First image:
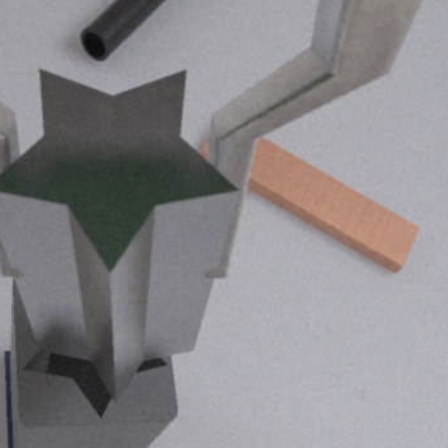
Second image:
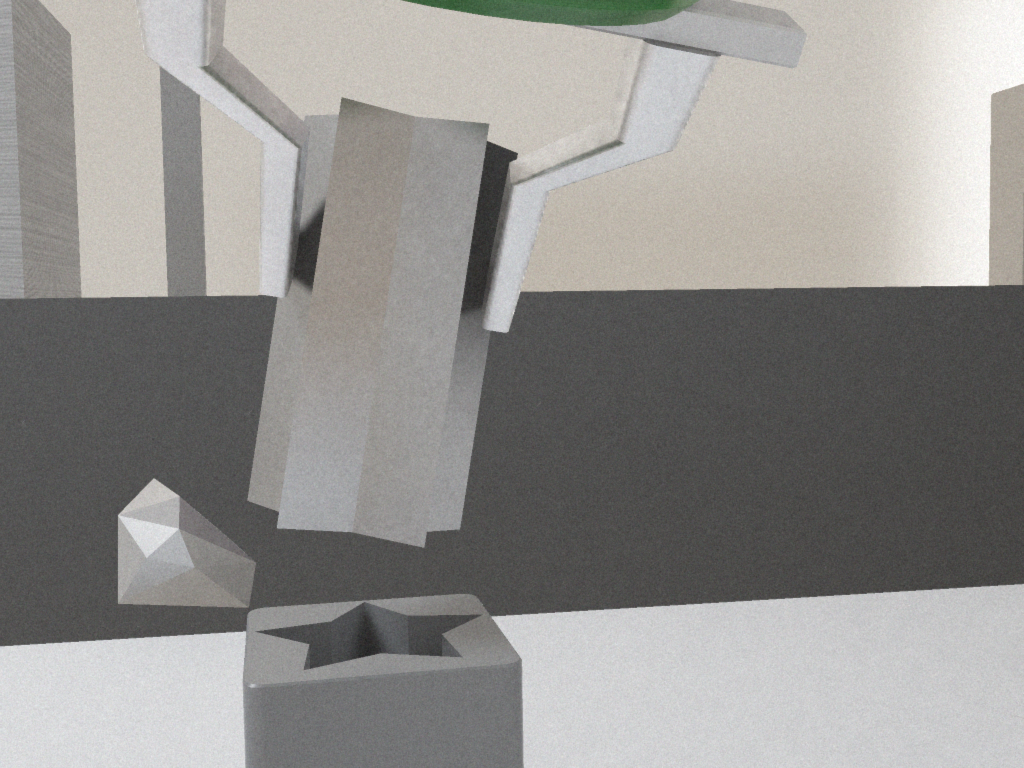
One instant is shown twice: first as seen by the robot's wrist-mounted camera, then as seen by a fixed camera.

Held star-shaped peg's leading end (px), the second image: (353, 520)

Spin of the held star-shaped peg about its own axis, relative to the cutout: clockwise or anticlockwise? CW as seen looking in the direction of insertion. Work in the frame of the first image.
Clockwise

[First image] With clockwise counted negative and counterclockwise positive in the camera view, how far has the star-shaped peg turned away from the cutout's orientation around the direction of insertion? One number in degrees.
-6°

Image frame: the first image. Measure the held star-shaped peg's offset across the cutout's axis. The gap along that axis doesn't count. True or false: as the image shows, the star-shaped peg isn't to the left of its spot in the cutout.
True

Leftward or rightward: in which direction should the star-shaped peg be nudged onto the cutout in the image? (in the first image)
Leftward
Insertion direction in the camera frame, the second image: [0.02, 1.00, 0.07]
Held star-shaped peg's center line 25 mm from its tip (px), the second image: (374, 383)

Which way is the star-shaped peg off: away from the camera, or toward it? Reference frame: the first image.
toward

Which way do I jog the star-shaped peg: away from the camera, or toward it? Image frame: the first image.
away
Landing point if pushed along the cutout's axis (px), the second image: (356, 629)
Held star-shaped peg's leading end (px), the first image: (116, 327)
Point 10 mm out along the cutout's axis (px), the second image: (373, 578)
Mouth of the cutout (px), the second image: (374, 633)

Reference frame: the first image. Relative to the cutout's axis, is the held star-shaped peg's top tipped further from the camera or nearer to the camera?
Nearer
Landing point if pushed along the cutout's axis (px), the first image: (105, 354)
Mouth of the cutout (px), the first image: (94, 344)

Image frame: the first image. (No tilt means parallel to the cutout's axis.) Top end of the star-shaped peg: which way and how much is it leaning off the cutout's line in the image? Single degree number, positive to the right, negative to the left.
-9°
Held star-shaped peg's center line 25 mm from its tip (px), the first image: (115, 284)
